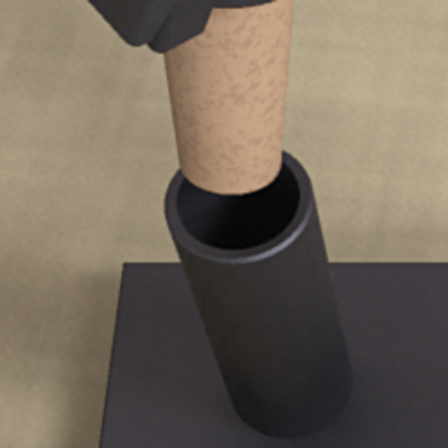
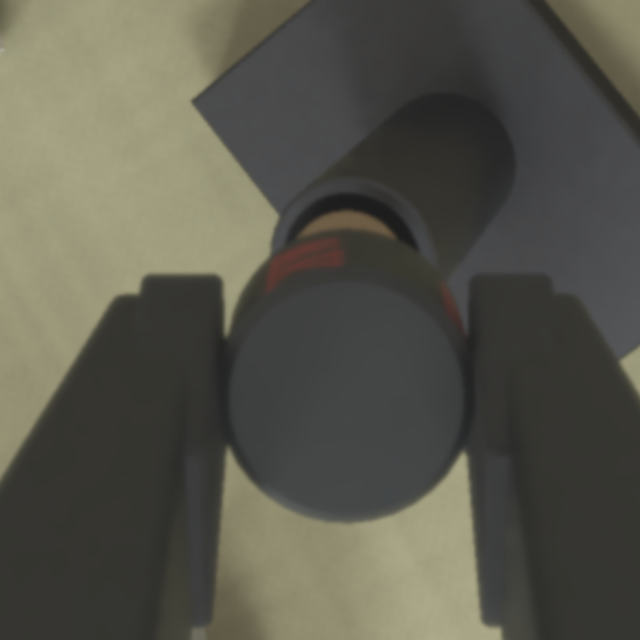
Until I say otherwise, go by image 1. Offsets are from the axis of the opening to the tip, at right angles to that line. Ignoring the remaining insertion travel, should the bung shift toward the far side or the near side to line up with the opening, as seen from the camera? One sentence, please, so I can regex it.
It should shift toward the near side.
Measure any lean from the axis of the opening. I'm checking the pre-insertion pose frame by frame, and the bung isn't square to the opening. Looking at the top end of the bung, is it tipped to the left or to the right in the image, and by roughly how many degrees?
To the right, about 11°
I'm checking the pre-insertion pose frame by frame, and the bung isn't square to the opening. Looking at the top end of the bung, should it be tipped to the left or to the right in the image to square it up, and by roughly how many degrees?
To the left, about 11°
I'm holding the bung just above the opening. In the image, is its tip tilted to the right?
No
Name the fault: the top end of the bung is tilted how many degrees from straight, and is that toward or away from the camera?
11 degrees away from the camera
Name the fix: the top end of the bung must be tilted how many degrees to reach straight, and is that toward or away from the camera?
11 degrees toward the camera
